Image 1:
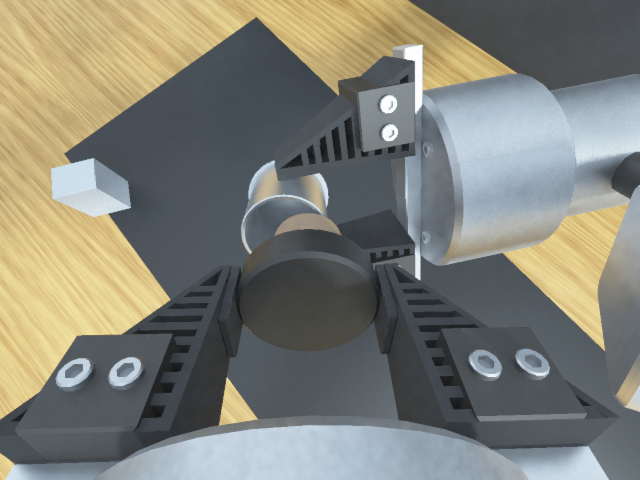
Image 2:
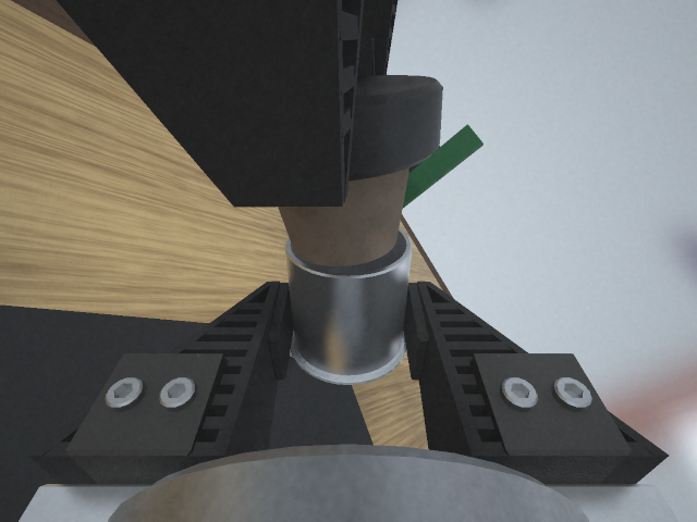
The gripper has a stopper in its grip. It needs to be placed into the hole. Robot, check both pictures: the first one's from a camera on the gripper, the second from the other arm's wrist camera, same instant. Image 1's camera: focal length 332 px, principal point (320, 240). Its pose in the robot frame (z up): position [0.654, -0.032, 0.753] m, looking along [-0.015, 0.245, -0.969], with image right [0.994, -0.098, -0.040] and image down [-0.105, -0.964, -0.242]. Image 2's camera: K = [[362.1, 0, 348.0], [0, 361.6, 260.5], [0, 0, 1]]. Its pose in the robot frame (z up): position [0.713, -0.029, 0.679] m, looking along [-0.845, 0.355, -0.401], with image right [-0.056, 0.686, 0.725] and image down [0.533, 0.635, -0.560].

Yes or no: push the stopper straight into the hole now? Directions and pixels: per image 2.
No. Tilt the stopper's tail end 4° to the right, pivoting on its leading end. Move the stopper 1 mm to the right and 7 mm away from the viewer. Then push it straight in.
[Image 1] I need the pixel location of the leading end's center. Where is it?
(308, 241)
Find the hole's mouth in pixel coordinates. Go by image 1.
(285, 235)
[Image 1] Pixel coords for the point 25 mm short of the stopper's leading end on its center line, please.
(308, 300)
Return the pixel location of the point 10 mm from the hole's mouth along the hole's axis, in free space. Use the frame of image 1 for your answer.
(284, 253)
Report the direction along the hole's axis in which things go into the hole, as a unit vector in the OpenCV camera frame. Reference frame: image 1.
[-0.04, -0.53, 0.84]
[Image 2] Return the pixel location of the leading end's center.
(344, 239)
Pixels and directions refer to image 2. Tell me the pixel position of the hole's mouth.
(348, 241)
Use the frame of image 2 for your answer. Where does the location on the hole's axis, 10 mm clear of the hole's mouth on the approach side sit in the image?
(348, 200)
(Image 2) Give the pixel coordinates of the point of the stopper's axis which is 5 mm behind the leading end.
(342, 216)
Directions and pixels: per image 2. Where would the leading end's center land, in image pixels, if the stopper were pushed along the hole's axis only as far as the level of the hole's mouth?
(344, 257)
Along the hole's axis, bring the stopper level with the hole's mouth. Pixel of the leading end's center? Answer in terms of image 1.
(307, 234)
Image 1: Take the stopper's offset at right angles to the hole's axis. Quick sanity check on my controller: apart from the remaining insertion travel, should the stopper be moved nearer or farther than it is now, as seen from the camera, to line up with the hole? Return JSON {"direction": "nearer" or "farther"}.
{"direction": "farther"}
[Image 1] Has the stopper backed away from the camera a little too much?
No
